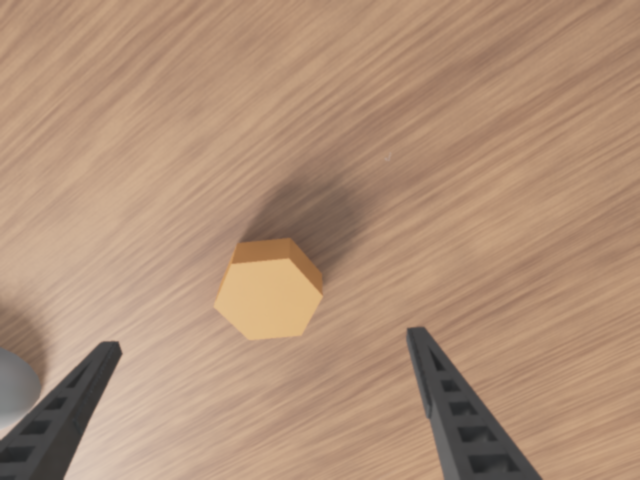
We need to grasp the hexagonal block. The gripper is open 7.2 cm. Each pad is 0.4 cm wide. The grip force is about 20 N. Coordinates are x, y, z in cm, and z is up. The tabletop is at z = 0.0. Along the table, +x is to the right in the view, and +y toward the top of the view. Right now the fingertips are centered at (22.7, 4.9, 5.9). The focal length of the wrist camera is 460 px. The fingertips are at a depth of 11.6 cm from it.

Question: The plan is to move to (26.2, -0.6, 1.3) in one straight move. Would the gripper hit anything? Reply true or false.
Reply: false

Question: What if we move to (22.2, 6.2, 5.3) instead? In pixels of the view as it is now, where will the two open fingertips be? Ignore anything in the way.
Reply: (100, 289) and (387, 276)

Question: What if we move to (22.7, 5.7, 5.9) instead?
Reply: (113, 321) and (408, 308)

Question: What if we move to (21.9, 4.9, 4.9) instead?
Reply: (103, 321) and (368, 309)
